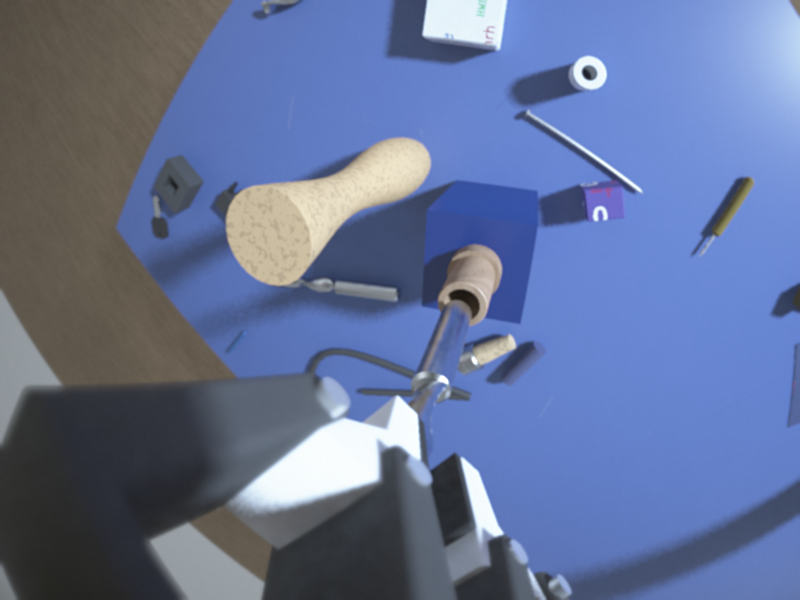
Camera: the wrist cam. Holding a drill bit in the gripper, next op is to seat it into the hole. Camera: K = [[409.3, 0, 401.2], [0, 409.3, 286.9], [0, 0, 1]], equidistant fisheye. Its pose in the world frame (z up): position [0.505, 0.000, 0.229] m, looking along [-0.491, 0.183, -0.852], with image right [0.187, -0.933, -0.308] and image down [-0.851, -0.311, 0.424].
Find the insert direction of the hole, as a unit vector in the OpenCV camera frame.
[0.31, -0.42, 0.85]
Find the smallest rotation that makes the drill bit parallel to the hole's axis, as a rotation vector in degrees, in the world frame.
[-2, -3, 0]
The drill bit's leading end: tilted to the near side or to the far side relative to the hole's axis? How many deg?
Far side, 3.0°
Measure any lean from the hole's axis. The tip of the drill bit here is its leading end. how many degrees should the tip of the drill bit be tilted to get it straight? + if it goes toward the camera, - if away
+3.0°
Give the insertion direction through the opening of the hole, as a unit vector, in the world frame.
[0.00, 0.00, -1.00]
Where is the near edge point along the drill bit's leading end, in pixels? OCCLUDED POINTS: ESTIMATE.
(461, 302)
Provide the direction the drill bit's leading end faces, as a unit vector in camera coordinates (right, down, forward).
[0.27, -0.39, 0.88]
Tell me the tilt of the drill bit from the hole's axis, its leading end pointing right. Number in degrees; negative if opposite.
-1.5
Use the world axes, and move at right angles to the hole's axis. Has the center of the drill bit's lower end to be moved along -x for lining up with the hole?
No
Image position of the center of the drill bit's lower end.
(457, 312)
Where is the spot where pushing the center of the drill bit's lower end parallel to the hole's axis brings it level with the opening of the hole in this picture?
(459, 307)
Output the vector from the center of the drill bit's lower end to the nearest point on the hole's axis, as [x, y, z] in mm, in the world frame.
[1.1, -0.7, 0.0]
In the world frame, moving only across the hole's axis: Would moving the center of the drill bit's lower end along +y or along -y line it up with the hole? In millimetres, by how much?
-y, 0.7 mm
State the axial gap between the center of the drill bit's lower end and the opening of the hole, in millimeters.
4.0 mm
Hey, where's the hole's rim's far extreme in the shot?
(456, 319)
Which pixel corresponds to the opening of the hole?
(462, 305)
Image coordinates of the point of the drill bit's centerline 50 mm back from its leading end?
(425, 402)
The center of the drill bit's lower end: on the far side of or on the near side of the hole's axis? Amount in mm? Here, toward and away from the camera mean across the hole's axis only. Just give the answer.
Far side, 1.2 mm
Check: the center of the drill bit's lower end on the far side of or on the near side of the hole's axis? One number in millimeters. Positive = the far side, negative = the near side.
1.2
